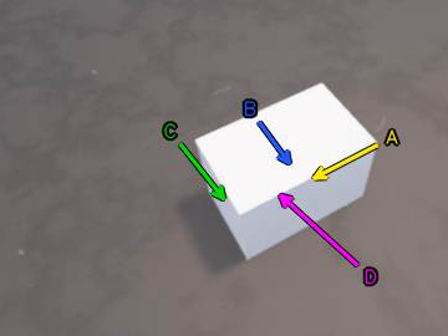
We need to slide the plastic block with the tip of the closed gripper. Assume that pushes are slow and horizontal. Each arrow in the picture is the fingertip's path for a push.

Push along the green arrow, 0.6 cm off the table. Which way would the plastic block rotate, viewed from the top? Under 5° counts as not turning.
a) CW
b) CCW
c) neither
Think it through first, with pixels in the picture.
The push goes from (181, 145) to (223, 198).
In the picture, it goes mostly down.
The center of mass is at (285, 169). Projected to the push's height, it's at (285, 186).
The push's line passes left of the center of mass.
Pushing down, left of the center of mass, turns it counterclockwise.
Answer: b
